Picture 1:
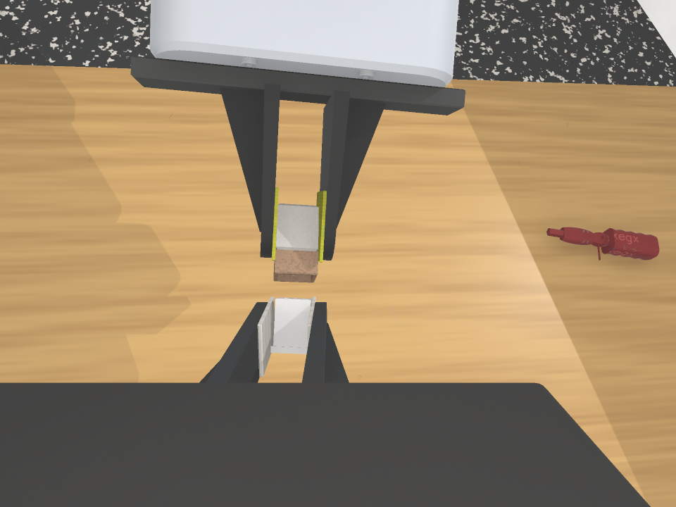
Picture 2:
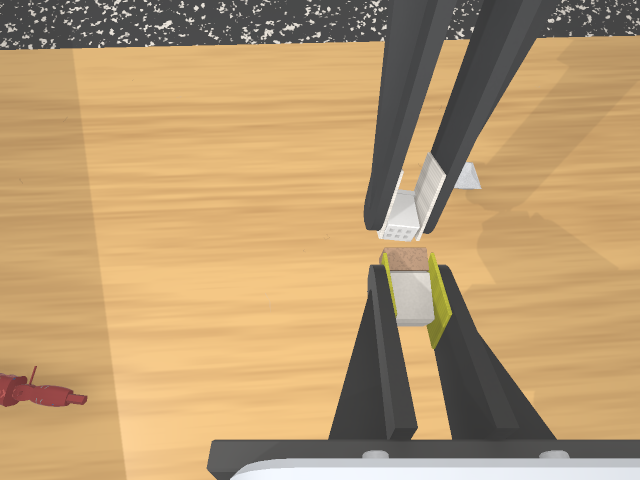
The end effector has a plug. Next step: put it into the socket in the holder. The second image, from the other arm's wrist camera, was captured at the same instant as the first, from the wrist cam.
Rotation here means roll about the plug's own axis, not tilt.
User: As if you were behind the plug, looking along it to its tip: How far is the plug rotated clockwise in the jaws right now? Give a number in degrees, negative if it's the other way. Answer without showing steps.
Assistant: 0

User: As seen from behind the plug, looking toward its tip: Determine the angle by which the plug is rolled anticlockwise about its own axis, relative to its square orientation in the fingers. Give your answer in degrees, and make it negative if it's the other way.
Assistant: 0

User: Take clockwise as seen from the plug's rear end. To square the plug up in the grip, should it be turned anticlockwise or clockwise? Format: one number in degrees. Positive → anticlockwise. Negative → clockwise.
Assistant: 0

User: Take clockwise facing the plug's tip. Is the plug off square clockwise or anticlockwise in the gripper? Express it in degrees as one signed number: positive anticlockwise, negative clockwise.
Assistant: 0
